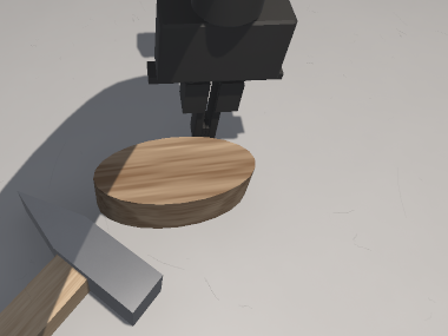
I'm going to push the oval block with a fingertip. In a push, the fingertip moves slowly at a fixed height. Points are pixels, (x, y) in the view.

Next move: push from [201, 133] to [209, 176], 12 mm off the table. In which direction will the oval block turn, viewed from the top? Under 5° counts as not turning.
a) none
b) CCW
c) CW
c
